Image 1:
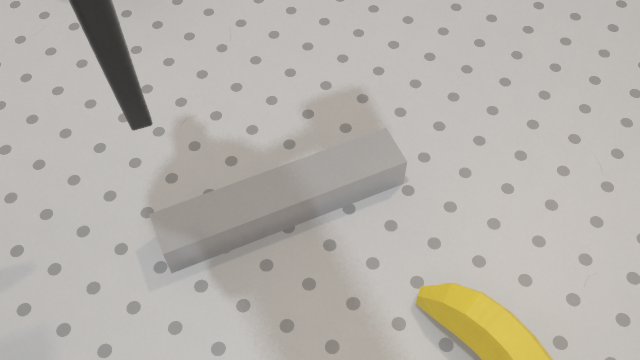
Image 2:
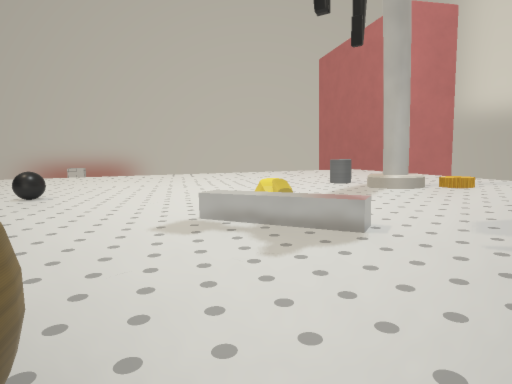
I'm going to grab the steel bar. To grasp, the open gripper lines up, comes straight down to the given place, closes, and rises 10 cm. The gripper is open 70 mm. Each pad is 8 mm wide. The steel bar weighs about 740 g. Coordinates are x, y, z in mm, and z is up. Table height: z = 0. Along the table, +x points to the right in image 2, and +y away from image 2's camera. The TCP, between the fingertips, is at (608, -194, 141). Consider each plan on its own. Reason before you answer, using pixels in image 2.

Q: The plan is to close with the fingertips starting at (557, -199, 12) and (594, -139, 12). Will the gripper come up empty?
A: Open fingertips: (272, 218) and (310, 205)
Their height above the table: 12 mm
Way in: clear.
The fingers overlap it by 12 mm from their tips.
Width at the pads: 27 mm
Once gripped, the pads press on it head-on.
Weight: about 740 g
Center of mass: (278, 208), 17 mm horizontally from the middle of where it's gripped
The pads can hold that.
Answer: No.

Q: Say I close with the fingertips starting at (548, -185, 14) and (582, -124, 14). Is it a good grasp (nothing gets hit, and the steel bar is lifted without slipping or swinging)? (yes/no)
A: Open fingertips: (258, 212) and (294, 200)
Their height above the table: 14 mm
Way in: clear.
The fingers overlap it by 10 mm from their tips.
Width at the pads: 26 mm
Once gripped, the pads press on it head-on.
Weight: about 740 g
Center of mass: (278, 208), 1 mm horizontally from the middle of where it's gripped
The pads can hold that.
Answer: yes

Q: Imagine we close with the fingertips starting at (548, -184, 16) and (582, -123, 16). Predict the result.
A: Open fingertips: (258, 209) and (295, 198)
Their height above the table: 16 mm
Way in: clear.
The fingers overlap it by 8 mm from their tips.
Width at the pads: 26 mm
Once gripped, the pads press on it head-on.
Weight: about 740 g
Center of mass: (278, 208), 1 mm horizontally from the middle of where it's gripped
The pads can hold that.
Answer: It's held firmly, and lifts cleanly.

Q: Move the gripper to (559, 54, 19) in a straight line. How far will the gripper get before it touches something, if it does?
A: Path of the gripper's tip: (342, 32) to (265, 180)
Height above the table: 141 mm to 19 mm
Nothing is in the way.
Answer: All the way

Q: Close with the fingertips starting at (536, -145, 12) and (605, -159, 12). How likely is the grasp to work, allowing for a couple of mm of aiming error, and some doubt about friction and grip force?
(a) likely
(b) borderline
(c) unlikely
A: Open fingertips: (245, 206) and (326, 207)
Their height above the table: 12 mm
Way in: a finger hits the steel bar at (327, 193).
Answer: c

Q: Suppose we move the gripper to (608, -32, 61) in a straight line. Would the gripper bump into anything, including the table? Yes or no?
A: Path of the gripper's tip: (342, 32) to (307, 150)
Height above the table: 141 mm to 61 mm
Nothing is in the way.
Answer: No
